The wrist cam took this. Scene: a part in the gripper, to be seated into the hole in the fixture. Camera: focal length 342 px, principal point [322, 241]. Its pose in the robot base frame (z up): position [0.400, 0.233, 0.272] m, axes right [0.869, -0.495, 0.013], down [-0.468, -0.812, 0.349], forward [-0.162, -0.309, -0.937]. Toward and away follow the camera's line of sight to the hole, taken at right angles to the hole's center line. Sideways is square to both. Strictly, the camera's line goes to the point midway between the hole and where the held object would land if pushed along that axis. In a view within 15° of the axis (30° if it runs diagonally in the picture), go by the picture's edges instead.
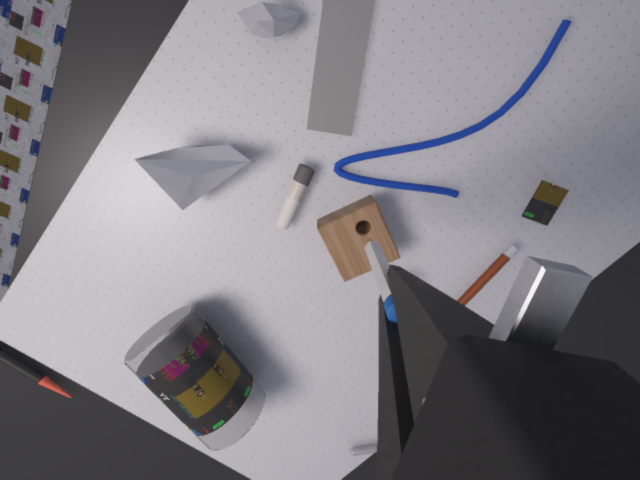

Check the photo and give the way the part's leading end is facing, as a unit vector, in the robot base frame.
[0.00, 0.00, -1.00]

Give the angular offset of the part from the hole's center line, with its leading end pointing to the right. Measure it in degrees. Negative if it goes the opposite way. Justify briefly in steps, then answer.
Leading end at [369, 239]
50 mm back along its center line: [382, 271]
If it were straight, that would be at [382, 271]
The difference has a component of 0.1 px to the right
At about 1.88 px/mm, that's 0.1 / 1.88 = 0.1 mm
Its rear end leans asin(0.1 / 50) = 0° that way
=> 0

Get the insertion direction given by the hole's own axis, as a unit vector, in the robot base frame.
[0.00, 0.00, -1.00]

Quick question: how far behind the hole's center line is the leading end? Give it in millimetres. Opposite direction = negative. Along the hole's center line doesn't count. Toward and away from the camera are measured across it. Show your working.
Leading end at [369, 239], hole at [363, 228]
Gap along the axis ≈ 30.1 mm
Pushed straight in, it lands at [363, 225]
Its miss has a component of 2.1 px toward the viewer
Scale that way ≈ 1.25 px/mm
Offset = 2.1 / 1.25 = 1.7 mm
=> -1.7

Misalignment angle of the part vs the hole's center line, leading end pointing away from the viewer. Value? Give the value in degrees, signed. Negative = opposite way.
0

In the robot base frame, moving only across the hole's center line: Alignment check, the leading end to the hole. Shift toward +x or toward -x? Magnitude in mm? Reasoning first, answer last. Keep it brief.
Move to the right ≈ -0.6 mm, along [0.99, -0.11, 0.00]
Move away from the viewer ≈ 1.7 mm, along [-0.11, -0.99, 0.00]
x: -0.6 × 0.99 + 1.7 × -0.11 = -0.8 mm
=> 0.8 mm -x

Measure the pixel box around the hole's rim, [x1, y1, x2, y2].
[356, 220, 371, 235]

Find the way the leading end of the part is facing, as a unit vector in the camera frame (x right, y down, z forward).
[-0.01, -0.35, 0.94]

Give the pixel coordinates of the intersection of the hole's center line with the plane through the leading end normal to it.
[369, 241]
